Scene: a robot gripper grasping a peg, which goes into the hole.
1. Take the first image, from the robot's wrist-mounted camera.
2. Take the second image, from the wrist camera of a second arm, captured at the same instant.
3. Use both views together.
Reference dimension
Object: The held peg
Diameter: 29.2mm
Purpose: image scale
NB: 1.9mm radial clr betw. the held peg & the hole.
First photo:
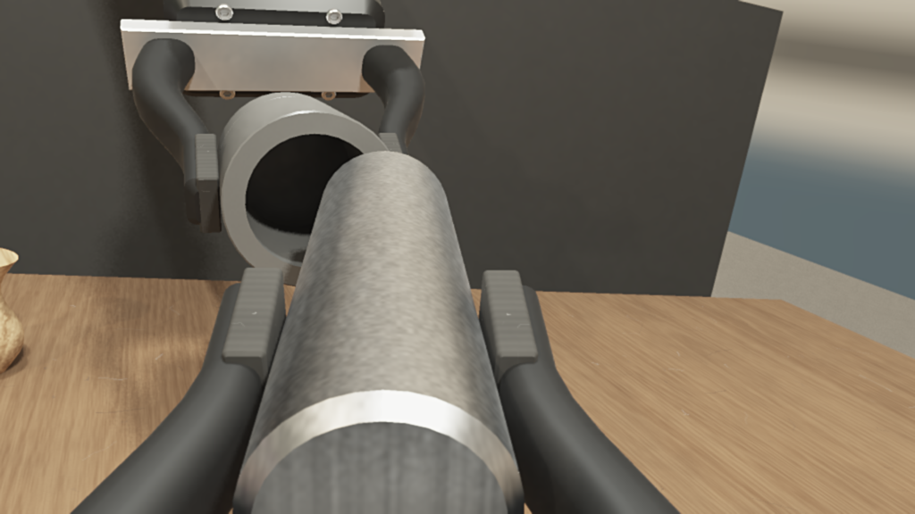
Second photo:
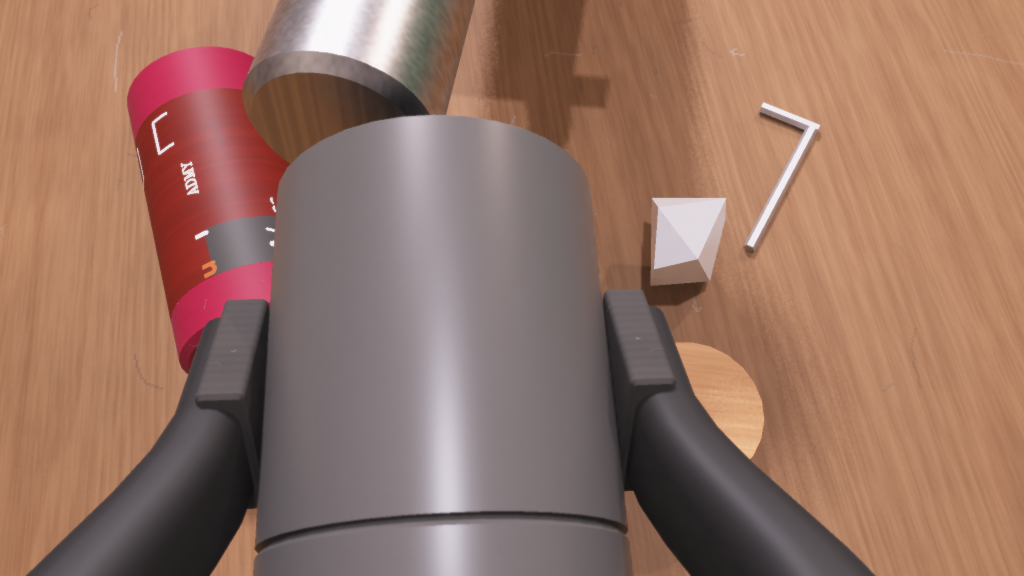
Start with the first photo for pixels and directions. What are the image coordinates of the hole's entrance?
(315, 202)
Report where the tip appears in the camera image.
(384, 211)
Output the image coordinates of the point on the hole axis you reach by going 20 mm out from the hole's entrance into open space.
(328, 220)
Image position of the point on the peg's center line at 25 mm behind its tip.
(384, 247)
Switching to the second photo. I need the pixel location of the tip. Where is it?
(337, 134)
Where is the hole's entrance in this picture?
(436, 205)
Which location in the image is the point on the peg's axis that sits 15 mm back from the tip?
(362, 60)
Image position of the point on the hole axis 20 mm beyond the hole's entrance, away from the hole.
(433, 90)
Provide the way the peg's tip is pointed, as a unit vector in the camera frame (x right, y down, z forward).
[-0.16, 0.86, -0.49]
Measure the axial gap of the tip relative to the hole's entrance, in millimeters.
12.2
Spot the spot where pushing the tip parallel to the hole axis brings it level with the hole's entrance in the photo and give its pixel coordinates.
(335, 207)
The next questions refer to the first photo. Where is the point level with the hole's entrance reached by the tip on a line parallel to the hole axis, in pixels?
(374, 200)
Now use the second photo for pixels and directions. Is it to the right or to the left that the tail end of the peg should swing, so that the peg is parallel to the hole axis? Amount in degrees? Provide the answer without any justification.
13 degrees left
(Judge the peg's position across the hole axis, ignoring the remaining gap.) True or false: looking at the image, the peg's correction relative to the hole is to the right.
True
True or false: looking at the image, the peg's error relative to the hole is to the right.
False
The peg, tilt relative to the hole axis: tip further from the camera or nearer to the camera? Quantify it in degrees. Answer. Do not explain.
4 degrees nearer
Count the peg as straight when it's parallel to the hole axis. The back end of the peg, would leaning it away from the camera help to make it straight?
No
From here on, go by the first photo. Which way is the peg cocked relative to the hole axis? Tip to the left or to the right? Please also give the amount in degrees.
13 degrees right
